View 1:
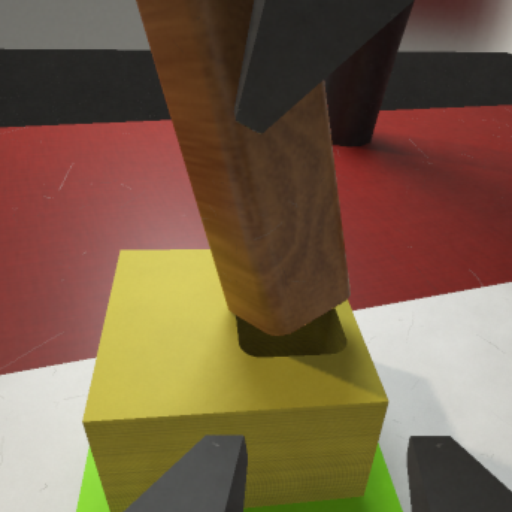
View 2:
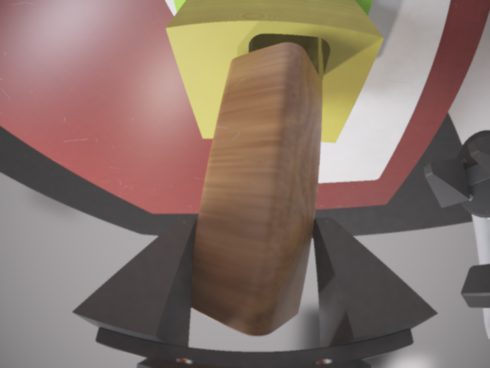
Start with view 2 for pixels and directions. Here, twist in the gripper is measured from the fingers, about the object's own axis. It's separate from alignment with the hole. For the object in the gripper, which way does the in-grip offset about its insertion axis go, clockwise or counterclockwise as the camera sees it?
counterclockwise
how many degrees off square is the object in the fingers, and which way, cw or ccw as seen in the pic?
31.5° ccw
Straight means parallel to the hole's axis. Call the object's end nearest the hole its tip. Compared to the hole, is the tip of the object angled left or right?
Right.
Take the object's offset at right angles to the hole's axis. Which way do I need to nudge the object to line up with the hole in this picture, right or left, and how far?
Right, 6 mm
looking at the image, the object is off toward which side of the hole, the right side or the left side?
the left side
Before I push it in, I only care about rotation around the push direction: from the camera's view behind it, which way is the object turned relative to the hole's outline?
Counterclockwise
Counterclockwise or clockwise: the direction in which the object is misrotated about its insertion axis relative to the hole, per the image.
counterclockwise
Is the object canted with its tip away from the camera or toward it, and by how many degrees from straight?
Tip toward the camera, 12.2°
